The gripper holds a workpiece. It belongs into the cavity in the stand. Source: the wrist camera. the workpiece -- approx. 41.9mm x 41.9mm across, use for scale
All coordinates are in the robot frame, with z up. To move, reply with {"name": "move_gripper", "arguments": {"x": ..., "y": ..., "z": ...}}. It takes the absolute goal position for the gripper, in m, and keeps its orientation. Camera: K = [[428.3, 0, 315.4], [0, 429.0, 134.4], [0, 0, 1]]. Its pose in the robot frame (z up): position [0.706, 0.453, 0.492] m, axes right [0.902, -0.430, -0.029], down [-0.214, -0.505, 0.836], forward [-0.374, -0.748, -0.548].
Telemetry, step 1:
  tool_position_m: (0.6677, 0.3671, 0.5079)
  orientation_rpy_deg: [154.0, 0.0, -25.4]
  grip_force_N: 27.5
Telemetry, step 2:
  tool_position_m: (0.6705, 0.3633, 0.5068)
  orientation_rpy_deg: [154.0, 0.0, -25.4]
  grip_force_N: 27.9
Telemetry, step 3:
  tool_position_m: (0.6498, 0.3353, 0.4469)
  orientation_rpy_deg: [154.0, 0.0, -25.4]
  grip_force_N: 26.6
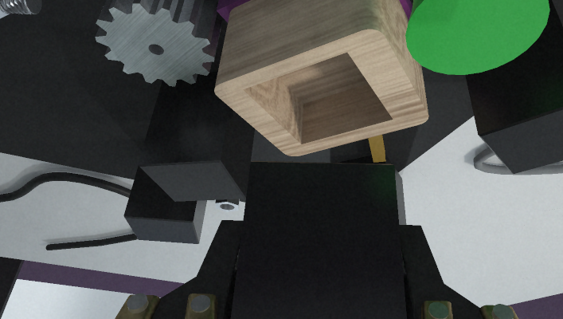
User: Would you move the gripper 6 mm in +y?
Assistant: {"name": "move_gripper", "arguments": {"x": 0.6498, "y": 0.3413, "z": 0.4469}}
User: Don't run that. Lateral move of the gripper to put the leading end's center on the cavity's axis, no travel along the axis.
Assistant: {"name": "move_gripper", "arguments": {"x": 0.6458, "y": 0.3293, "z": 0.4469}}
